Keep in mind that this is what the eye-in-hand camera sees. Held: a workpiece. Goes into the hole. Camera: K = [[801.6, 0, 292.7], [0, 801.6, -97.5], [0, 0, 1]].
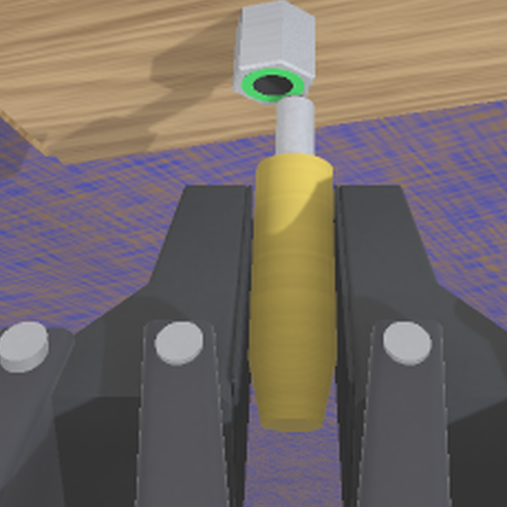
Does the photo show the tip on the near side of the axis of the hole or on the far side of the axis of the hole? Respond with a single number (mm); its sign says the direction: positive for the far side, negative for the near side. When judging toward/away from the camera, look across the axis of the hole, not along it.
3.9

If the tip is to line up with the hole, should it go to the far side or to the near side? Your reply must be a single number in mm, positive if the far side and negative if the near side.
-3.9

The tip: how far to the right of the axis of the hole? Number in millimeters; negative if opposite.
3.3

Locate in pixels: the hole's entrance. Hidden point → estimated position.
(272, 85)

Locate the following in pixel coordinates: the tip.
(295, 100)

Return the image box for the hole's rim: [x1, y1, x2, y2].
[252, 74, 293, 96]

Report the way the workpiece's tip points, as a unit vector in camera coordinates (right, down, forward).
[0.01, -0.72, 0.70]

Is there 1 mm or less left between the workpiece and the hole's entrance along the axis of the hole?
yes

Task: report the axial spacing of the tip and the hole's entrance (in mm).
0.1 mm

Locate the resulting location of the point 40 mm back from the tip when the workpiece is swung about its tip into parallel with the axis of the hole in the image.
(291, 412)

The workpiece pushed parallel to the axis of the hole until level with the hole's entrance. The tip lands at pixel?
(295, 100)
